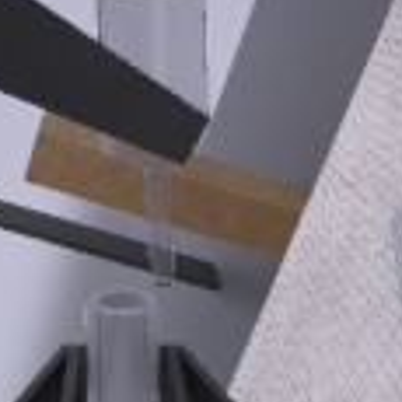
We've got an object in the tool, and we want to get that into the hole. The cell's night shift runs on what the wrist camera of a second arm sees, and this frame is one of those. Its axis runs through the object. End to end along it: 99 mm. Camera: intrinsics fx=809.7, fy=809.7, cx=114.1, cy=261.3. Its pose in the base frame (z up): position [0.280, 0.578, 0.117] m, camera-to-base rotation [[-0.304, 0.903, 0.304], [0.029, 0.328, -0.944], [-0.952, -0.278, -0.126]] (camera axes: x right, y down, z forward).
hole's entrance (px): (123, 301)
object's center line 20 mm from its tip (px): (157, 176)
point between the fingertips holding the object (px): (173, 126)
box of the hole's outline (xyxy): [99, 292, 146, 310]
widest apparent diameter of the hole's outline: 47 px
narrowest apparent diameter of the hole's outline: 18 px
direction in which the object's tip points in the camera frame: [0.05, 0.99, 0.11]
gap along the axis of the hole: 3.9 mm
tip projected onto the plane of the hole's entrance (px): (161, 304)
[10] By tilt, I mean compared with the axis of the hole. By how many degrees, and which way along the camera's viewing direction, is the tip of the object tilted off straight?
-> 13° toward the camera
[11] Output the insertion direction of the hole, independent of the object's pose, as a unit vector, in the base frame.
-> [0.95, 0.00, -0.30]
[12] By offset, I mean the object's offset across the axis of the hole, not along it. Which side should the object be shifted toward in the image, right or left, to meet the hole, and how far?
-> Left, 7.3 mm
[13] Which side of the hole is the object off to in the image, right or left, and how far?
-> Right, 7.3 mm
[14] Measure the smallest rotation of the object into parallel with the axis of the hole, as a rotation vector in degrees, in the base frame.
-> [-4, -2, -12]
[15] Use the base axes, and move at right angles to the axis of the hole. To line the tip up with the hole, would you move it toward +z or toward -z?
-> +z
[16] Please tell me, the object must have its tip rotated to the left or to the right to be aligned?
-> To the left.
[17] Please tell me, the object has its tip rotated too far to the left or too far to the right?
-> Too far to the right.
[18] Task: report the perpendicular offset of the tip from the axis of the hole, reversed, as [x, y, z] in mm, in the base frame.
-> [2.2, -2.0, 6.8]
